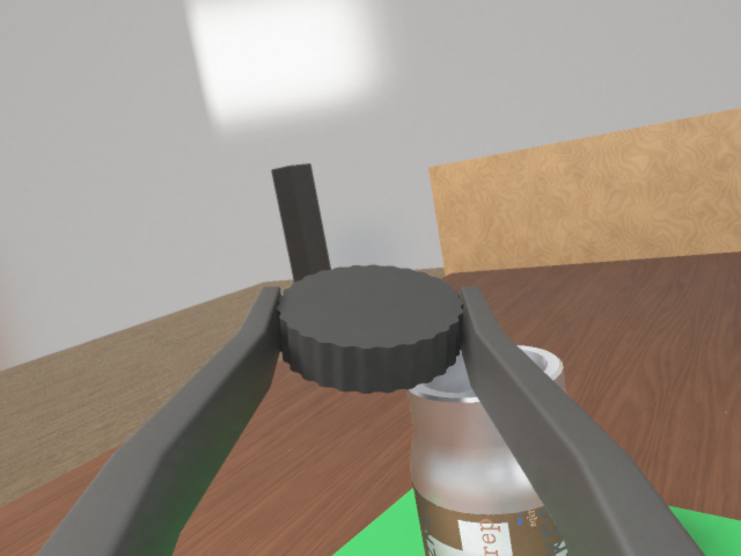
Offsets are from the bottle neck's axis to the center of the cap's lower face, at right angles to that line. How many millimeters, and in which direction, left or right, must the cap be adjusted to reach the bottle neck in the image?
33.7 mm, right

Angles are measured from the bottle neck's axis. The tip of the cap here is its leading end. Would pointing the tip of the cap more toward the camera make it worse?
No

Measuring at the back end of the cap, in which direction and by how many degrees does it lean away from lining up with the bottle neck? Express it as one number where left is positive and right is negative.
-10°

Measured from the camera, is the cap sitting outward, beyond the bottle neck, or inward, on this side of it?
Inward

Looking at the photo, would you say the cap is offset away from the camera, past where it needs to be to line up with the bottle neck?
No
